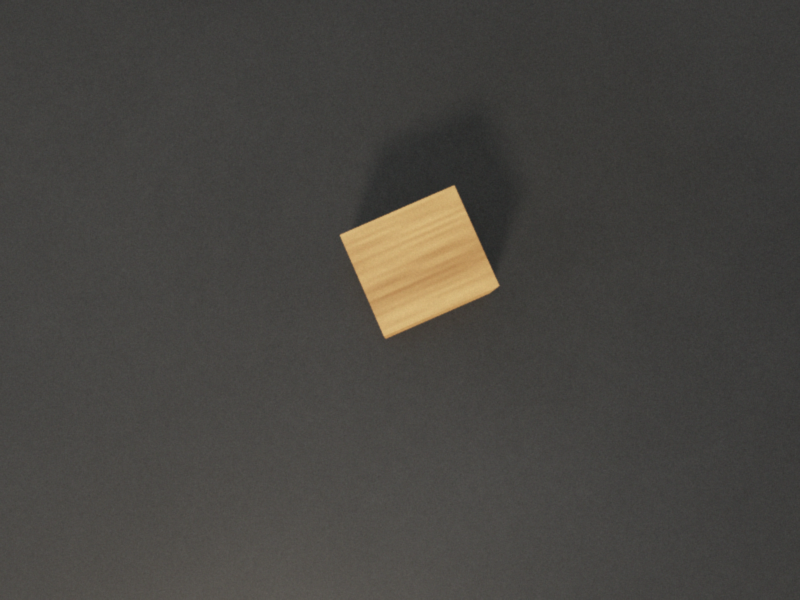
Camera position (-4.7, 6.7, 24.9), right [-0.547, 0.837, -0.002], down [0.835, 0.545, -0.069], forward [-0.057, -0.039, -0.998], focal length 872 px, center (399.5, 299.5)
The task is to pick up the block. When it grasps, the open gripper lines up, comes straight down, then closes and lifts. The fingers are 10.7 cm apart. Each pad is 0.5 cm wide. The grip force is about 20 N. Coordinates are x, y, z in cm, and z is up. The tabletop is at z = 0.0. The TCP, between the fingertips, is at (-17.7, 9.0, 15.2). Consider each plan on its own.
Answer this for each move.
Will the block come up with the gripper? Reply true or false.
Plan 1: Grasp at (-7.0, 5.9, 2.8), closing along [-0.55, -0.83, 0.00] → false
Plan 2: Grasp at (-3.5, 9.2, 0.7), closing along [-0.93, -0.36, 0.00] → false
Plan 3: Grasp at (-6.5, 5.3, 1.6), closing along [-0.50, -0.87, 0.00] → true
